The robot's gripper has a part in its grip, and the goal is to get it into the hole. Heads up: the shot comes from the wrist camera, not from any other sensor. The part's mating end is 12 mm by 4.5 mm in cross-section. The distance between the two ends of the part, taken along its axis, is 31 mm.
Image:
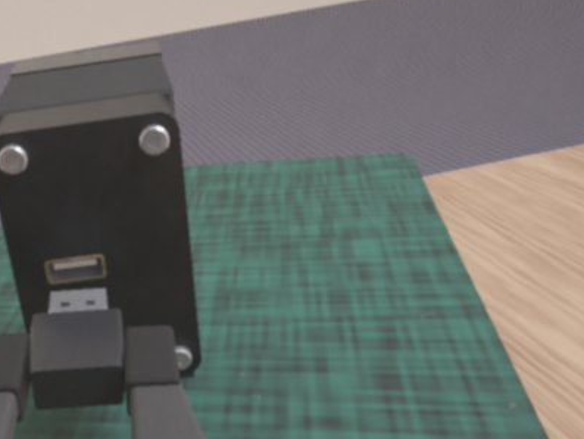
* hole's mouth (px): (75, 269)
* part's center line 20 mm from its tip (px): (78, 353)
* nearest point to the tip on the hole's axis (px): (74, 287)
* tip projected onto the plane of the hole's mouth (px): (79, 280)
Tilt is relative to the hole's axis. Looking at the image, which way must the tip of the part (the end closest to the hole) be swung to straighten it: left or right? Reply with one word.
right
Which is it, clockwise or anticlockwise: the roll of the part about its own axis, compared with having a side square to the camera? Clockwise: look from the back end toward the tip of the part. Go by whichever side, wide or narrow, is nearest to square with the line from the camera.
anticlockwise
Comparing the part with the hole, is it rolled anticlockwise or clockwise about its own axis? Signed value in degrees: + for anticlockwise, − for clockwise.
-4
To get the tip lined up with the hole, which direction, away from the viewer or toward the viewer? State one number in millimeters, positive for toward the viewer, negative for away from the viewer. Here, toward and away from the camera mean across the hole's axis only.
+2.7
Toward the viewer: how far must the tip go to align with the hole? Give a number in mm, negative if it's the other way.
+2.7
